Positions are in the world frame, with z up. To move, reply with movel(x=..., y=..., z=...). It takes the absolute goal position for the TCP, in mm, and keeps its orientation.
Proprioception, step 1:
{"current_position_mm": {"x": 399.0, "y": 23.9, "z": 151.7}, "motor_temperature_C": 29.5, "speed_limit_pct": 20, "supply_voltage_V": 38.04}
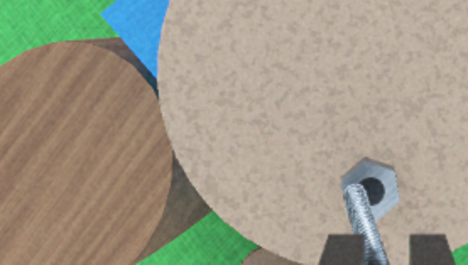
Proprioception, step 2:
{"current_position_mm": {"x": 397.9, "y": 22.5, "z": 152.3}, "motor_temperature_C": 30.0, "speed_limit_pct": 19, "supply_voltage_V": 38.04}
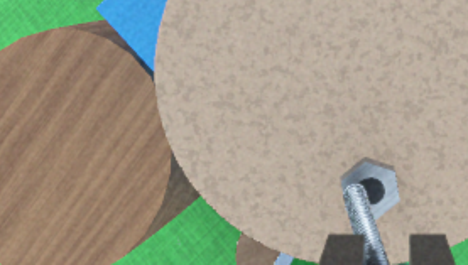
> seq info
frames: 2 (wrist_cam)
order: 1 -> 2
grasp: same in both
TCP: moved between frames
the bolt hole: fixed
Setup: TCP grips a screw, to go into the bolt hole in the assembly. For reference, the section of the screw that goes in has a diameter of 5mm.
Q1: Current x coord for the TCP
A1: 397.9
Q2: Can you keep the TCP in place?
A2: movel(x=397.9, y=22.5, z=152.3)
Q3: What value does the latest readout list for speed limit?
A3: 19%
